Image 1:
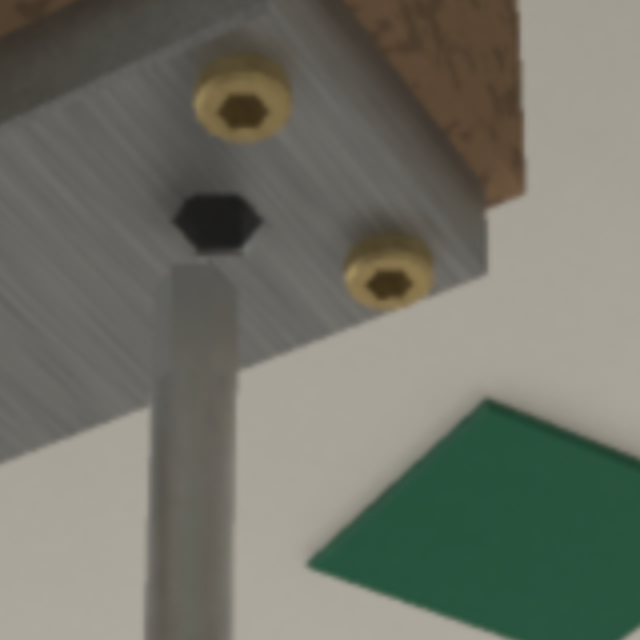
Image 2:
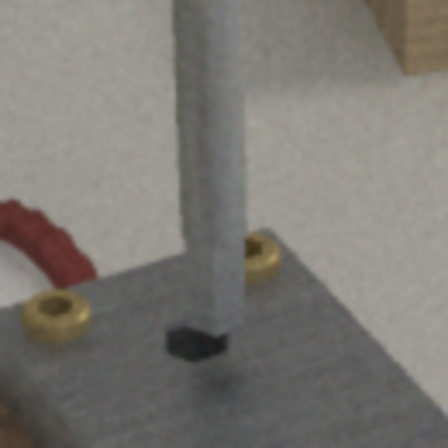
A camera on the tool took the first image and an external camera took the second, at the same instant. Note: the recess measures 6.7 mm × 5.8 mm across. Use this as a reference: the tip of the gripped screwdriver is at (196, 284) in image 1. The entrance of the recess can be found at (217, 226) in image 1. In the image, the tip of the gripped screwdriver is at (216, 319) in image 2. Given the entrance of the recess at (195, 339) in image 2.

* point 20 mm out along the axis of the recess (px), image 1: (213, 450)
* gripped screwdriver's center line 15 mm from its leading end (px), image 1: (192, 452)
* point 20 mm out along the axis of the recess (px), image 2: (188, 163)
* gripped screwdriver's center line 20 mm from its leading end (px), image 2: (211, 140)
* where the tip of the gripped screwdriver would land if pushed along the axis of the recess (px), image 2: (217, 349)
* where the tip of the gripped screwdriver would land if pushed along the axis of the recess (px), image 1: (197, 247)
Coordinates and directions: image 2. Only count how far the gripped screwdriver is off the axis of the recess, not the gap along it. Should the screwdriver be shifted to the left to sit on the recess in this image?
Yes
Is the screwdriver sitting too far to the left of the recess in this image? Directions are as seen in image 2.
No
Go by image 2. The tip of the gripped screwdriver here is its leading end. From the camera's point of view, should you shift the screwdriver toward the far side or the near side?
The far side
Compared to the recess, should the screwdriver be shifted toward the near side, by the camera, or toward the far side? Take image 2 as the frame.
Toward the far side, 1.8 mm.
